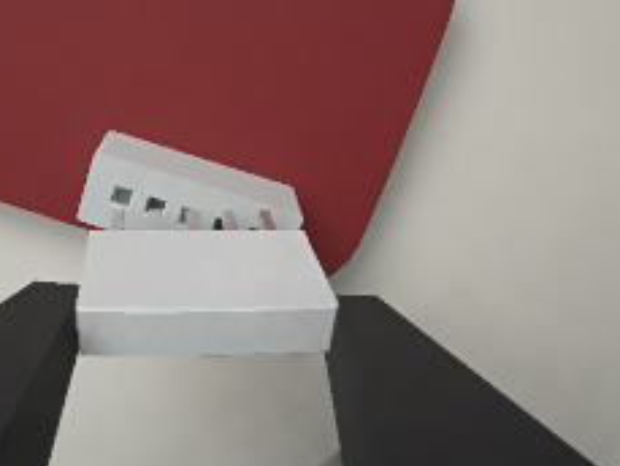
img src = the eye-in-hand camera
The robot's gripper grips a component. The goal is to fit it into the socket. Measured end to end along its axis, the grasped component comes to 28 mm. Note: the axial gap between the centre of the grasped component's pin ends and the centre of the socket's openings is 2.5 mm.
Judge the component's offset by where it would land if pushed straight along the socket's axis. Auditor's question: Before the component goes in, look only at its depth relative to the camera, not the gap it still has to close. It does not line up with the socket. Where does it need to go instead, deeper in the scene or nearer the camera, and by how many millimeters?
Deeper in the scene, 1.6 mm

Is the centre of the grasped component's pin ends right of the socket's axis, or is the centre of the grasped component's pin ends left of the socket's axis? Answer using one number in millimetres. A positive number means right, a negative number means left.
0.2

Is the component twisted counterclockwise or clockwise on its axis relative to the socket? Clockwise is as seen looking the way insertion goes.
counterclockwise

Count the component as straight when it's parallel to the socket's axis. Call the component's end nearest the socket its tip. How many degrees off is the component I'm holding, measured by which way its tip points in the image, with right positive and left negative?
-6°

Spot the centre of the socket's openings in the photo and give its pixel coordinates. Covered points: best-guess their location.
(189, 218)

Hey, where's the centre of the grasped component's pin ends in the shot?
(191, 215)

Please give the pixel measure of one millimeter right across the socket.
6.9

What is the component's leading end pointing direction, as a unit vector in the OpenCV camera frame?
[-0.06, -0.34, 0.94]

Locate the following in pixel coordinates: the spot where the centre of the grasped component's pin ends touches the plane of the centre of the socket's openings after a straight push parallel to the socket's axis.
(192, 208)

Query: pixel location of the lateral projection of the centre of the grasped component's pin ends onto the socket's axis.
(188, 225)
